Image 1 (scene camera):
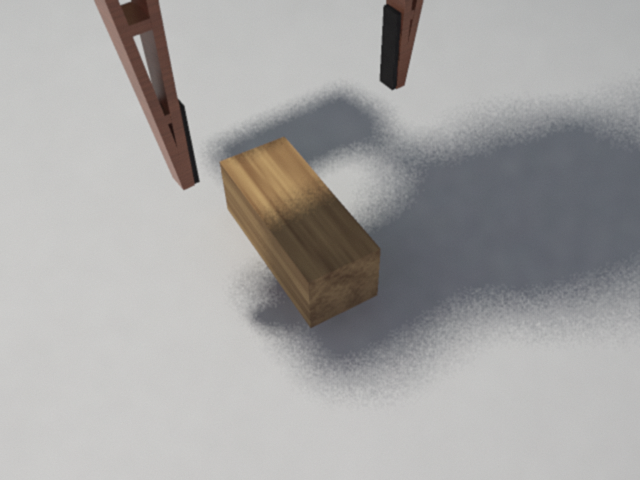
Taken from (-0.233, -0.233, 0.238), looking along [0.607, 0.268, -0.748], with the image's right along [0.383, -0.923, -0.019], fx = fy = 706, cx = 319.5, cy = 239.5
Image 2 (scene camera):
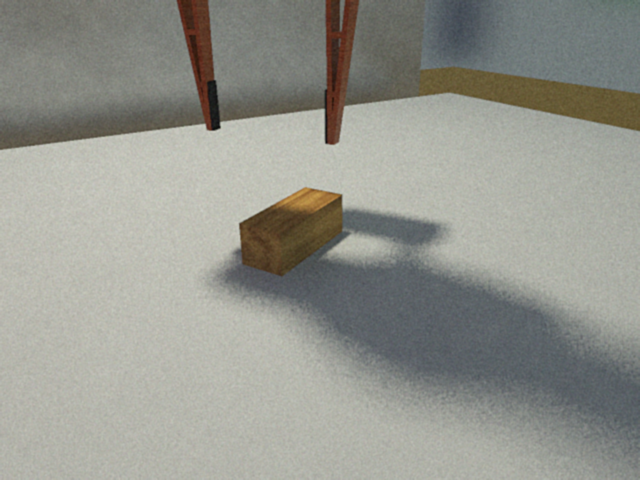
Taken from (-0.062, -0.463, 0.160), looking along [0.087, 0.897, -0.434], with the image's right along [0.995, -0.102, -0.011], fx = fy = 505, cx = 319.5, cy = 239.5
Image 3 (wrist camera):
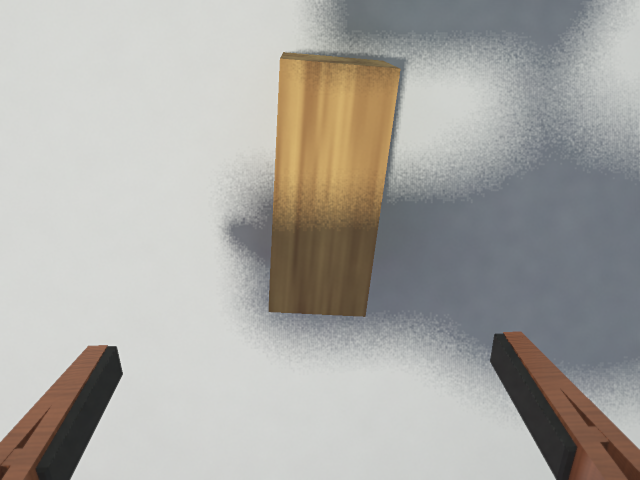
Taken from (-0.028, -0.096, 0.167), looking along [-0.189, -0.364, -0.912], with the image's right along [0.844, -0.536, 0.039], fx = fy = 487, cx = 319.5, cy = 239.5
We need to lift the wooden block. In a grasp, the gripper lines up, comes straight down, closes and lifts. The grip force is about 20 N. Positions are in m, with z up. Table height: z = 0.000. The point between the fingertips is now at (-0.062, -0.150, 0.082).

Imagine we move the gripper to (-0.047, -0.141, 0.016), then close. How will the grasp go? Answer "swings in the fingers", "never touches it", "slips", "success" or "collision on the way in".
success

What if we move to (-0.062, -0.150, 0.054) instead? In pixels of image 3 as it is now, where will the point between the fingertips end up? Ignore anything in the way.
(306, 287)
